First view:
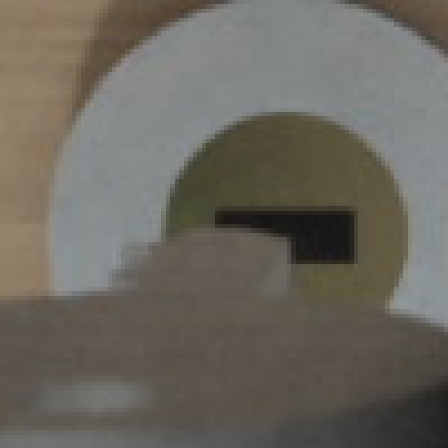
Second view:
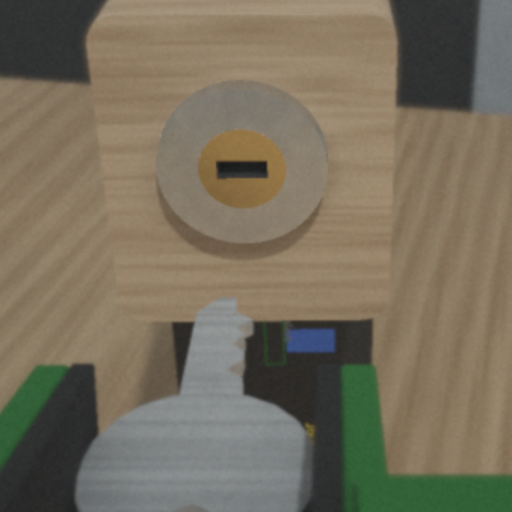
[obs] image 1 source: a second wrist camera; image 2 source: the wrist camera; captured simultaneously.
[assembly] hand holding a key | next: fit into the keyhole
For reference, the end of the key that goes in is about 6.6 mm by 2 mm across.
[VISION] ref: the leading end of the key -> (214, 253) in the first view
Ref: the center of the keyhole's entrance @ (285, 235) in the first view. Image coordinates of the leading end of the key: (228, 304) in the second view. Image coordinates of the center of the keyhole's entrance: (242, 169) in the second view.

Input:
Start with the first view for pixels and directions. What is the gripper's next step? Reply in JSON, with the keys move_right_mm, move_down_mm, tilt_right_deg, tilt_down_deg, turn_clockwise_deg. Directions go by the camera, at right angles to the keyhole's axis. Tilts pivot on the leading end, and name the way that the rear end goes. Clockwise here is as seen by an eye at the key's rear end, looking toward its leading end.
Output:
{"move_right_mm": 0.1, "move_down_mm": 3.6, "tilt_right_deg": -1, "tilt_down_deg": 0, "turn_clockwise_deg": 0}
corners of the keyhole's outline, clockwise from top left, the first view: (214, 208), (357, 208), (356, 263), (213, 263)
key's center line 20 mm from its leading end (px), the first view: (153, 347)
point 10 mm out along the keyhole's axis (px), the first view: (265, 268)
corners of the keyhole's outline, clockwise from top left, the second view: (215, 161), (267, 160), (267, 178), (217, 178)
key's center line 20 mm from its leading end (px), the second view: (209, 416)
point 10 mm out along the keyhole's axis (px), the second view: (237, 202)
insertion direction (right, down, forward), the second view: [-0.02, -0.49, 0.87]
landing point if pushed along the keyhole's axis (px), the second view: (243, 192)
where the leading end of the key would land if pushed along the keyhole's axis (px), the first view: (283, 163)
